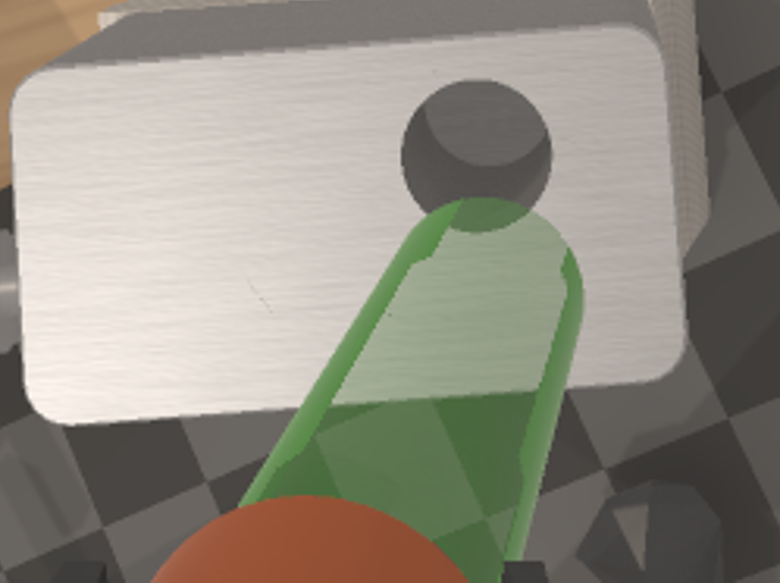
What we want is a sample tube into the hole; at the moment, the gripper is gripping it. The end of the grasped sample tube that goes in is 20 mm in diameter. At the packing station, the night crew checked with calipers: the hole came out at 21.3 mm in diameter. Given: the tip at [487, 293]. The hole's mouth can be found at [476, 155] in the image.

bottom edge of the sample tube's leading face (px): [487, 382]
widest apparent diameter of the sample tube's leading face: 180 px
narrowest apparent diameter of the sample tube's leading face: 171 px
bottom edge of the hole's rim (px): [476, 232]
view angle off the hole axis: 14 degrees
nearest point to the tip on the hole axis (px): [440, 310]
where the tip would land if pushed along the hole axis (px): [510, 143]
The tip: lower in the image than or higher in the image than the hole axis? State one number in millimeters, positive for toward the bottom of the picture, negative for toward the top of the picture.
-1.7
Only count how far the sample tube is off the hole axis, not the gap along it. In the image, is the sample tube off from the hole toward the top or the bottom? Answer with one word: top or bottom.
top
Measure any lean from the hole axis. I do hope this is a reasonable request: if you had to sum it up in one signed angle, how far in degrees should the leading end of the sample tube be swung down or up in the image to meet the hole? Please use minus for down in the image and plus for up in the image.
-2°
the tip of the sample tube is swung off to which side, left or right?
right
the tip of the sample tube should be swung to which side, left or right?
left
